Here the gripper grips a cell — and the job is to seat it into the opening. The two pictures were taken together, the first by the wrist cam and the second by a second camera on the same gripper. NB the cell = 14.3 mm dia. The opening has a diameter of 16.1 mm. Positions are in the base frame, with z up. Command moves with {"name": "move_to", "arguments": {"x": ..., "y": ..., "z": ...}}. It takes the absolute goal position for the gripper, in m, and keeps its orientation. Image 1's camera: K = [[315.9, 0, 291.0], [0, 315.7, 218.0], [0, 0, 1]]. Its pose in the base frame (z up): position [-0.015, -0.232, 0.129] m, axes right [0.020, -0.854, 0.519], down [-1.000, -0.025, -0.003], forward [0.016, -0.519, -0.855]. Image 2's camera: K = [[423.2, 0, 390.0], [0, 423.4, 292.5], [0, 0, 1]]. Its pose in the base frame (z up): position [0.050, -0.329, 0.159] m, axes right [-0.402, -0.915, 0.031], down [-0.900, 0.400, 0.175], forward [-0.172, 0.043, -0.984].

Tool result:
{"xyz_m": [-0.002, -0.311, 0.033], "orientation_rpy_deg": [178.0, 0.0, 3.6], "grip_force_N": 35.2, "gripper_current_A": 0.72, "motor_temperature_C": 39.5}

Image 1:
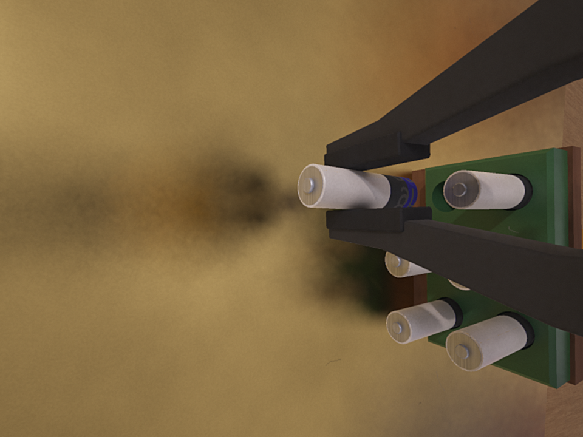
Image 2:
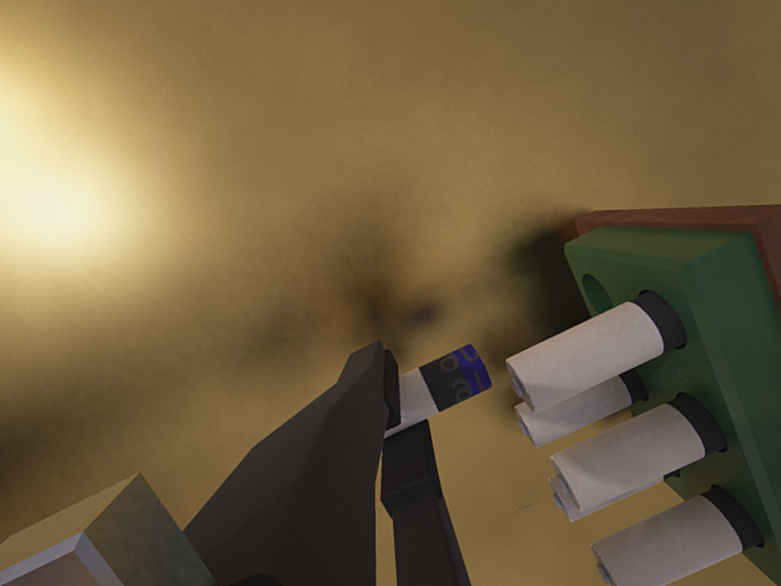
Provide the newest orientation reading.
[178.0, 0.0, 3.6]
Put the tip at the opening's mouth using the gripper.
{"name": "move_to", "arguments": {"x": 0.000, "y": -0.353, "z": 0.025}}
